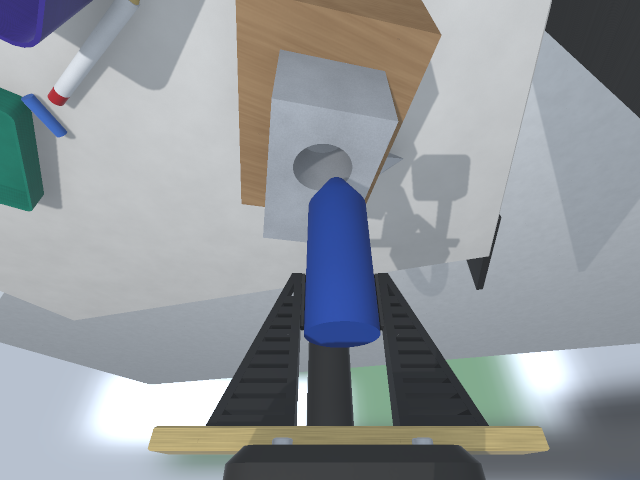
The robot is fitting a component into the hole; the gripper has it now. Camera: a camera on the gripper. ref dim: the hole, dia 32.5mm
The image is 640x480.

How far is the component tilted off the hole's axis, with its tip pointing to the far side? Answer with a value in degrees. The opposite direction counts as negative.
0
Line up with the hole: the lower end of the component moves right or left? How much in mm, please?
7.0 mm left
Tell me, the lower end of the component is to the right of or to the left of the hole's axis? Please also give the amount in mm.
7.0 mm right
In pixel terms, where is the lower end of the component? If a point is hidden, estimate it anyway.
[336, 184]
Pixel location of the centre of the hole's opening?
[322, 169]
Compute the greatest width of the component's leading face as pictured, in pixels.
19
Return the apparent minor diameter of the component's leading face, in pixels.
14
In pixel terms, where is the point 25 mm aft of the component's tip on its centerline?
[337, 220]
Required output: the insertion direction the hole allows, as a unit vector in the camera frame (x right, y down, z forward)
[-0.01, -0.81, 0.58]
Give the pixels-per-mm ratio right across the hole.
1.8
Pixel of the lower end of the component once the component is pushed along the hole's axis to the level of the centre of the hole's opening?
[335, 169]
